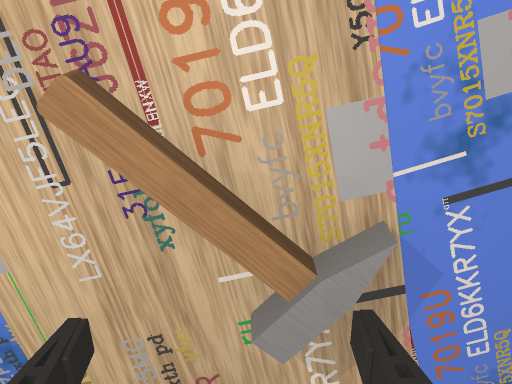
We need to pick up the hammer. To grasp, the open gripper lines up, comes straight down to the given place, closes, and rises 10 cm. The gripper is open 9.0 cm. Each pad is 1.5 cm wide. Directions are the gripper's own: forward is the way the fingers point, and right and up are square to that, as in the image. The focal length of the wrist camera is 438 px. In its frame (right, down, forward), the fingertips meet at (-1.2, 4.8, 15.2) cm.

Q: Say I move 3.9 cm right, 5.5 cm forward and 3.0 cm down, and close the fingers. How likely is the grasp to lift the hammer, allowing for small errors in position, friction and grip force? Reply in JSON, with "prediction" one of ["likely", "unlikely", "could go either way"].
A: {"prediction": "could go either way"}
